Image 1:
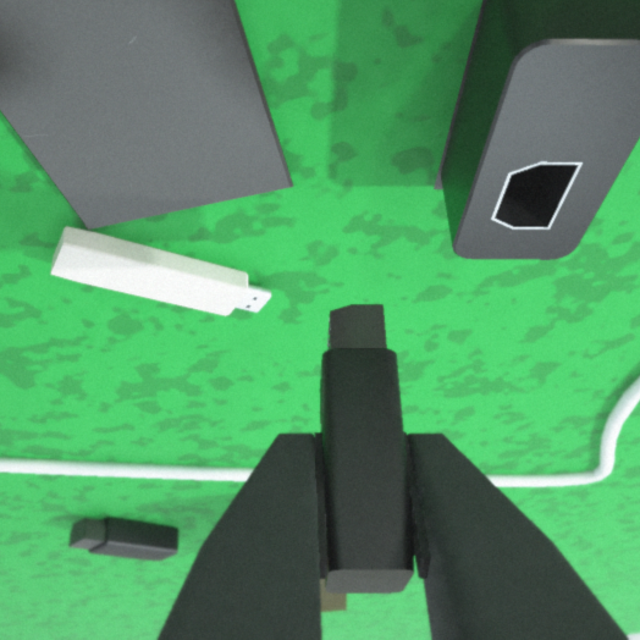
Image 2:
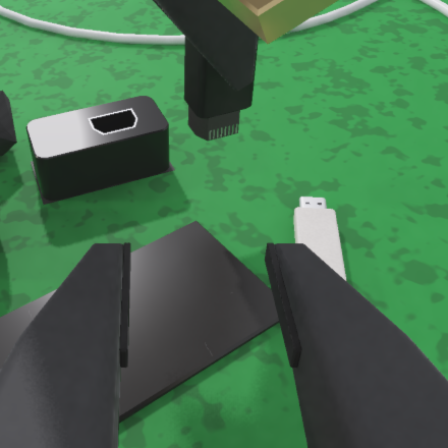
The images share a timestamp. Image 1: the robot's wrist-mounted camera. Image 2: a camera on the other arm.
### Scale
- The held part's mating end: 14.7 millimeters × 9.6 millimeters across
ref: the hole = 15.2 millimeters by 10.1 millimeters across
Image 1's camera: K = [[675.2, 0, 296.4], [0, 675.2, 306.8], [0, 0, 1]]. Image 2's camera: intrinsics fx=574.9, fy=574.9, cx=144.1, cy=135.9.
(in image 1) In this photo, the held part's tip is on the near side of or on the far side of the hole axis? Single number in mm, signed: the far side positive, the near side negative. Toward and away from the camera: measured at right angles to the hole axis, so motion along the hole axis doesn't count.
17
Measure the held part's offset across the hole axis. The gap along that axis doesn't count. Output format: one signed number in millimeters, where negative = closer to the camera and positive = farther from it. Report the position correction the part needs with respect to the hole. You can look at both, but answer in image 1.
-17
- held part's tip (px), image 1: [353, 324]
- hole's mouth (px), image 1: [532, 197]
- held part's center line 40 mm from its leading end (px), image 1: [365, 540]
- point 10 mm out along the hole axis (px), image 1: [544, 243]
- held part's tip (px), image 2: [216, 128]
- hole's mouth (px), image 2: [114, 122]
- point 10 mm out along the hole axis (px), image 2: [112, 98]
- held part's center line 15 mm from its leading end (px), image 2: [218, 88]
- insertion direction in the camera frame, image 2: [0.04, 0.79, 0.61]
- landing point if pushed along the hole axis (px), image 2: [214, 153]
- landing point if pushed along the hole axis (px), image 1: [351, 283]
